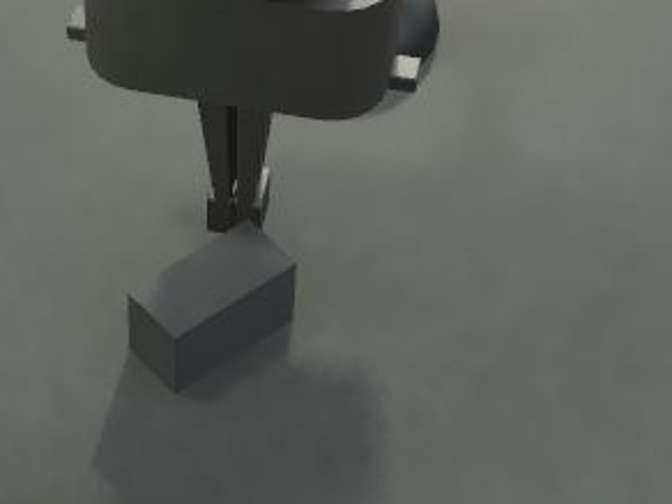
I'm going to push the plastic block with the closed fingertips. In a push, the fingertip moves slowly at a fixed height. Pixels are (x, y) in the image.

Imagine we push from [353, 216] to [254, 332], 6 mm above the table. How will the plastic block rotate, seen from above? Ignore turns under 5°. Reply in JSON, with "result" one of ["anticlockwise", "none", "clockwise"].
{"result": "clockwise"}
